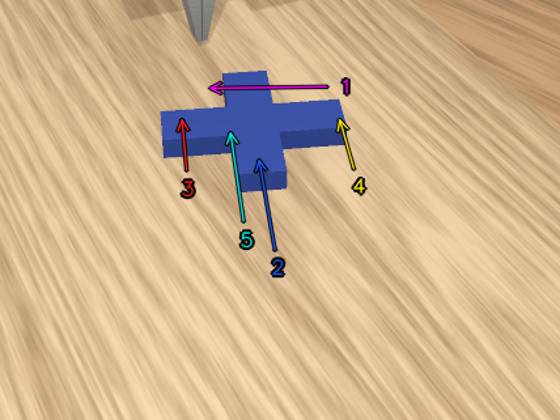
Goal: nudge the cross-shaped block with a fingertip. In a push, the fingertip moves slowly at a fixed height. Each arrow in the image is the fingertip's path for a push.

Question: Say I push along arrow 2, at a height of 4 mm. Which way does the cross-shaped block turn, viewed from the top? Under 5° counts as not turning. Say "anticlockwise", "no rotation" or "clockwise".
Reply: no rotation
